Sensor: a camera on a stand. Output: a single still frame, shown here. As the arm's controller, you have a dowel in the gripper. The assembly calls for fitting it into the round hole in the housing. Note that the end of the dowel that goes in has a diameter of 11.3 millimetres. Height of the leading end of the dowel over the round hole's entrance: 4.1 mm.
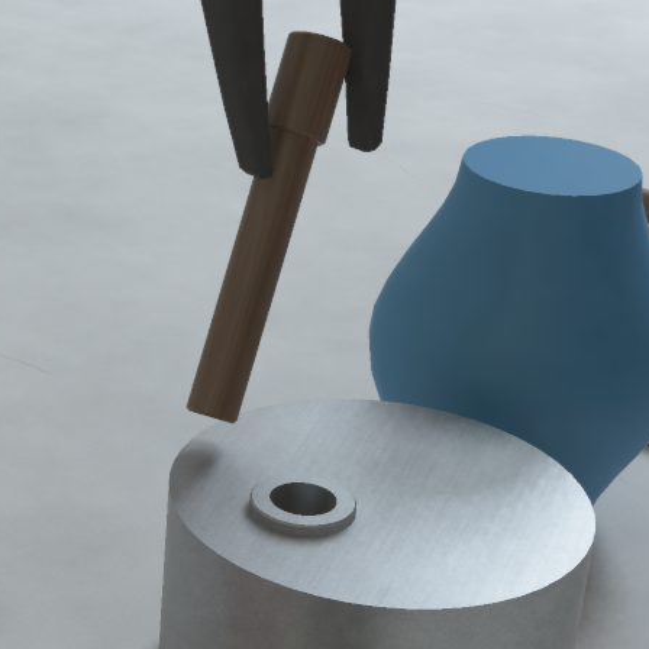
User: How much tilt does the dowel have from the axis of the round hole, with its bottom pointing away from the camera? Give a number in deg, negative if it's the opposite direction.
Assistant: -28

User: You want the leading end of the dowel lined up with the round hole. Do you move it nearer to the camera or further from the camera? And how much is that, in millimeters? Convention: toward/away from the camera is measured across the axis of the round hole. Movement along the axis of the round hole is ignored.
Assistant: 25 mm nearer

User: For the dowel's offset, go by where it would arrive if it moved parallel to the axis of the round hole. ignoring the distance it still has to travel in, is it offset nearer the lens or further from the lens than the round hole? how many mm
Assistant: further from the lens, 25 mm

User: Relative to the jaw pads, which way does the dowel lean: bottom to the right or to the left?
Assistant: left
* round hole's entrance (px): (303, 498)
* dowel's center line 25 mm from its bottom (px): (243, 305)
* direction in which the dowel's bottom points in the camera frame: [-0.28, 0.96, -0.01]
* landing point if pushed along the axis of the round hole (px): (209, 434)
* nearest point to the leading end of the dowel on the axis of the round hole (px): (304, 481)
